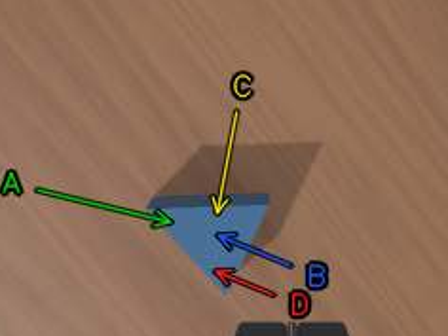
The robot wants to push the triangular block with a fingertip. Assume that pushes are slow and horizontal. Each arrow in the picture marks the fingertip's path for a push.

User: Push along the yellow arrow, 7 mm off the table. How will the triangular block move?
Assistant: It slides along with almost no turn.
